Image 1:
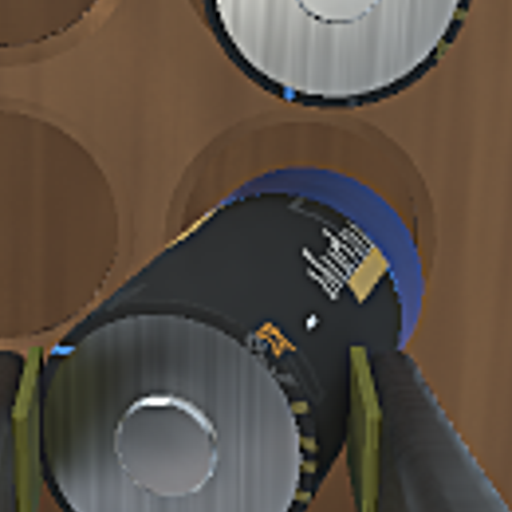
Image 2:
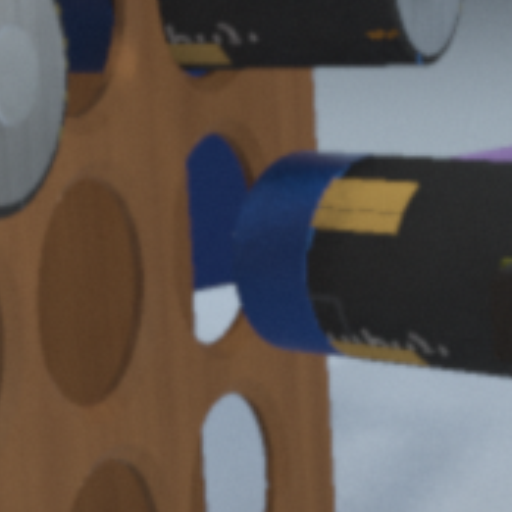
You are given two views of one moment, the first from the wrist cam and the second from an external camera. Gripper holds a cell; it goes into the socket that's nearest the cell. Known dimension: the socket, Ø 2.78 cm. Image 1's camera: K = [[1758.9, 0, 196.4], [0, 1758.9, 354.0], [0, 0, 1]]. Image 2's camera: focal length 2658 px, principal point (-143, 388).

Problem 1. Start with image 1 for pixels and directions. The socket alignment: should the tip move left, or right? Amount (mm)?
0 mm

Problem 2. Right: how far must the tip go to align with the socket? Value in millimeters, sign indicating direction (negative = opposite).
0

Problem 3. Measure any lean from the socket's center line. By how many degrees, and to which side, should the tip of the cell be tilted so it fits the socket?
17° to the left

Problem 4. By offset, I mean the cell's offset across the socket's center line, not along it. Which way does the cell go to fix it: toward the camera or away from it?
Toward the camera, 2 mm.

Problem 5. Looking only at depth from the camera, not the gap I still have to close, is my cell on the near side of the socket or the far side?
It's on the far side.

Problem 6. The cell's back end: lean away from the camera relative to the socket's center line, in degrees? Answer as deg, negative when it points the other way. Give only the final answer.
-4

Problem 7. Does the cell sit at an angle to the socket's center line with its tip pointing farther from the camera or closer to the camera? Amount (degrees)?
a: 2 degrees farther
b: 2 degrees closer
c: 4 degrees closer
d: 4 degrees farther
d

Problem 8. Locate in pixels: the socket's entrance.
(300, 241)

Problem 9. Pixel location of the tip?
(308, 280)

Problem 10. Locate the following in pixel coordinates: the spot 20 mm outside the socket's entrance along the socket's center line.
(310, 295)

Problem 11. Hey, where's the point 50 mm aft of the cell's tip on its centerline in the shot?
(169, 443)

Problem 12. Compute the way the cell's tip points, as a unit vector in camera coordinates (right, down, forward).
[0.30, -0.32, 0.90]

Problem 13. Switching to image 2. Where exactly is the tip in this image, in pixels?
(298, 250)

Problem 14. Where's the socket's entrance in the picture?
(226, 238)

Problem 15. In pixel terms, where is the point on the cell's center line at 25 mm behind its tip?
(454, 264)

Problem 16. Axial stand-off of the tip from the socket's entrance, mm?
10 mm

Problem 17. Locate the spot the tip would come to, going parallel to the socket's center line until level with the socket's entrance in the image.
(228, 249)

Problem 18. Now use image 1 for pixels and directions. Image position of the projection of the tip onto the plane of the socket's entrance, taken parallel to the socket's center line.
(303, 253)

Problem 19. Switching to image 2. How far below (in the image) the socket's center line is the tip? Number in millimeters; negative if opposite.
1

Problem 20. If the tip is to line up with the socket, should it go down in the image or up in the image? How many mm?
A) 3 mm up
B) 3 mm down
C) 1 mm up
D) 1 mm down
C
